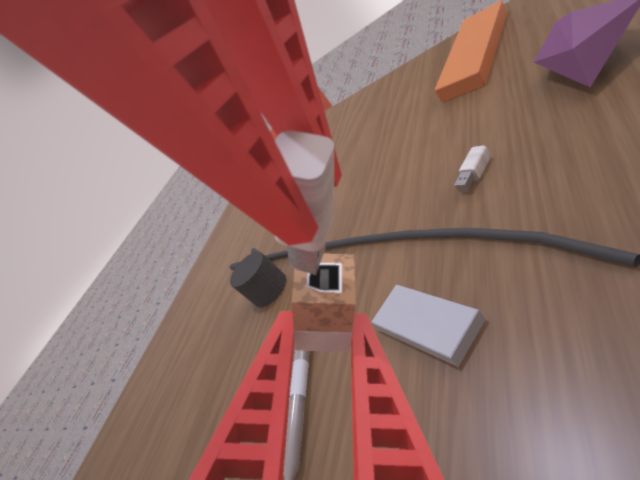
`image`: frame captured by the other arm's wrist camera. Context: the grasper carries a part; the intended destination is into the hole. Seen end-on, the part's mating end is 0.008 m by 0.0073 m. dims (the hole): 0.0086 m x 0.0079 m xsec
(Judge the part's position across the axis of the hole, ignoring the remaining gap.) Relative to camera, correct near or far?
Near
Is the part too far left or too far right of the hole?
left
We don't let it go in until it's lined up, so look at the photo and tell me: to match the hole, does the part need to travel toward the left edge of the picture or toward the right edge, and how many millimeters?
Toward the right edge, 4.5 mm
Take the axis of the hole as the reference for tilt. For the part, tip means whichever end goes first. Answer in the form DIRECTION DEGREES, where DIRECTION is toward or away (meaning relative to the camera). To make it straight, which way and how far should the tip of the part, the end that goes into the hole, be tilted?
toward 7
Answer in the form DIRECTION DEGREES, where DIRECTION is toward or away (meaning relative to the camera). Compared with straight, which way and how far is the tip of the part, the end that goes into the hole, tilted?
away 7
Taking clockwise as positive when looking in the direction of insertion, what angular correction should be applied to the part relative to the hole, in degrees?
-15°
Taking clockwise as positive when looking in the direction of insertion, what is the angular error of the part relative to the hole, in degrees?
15°
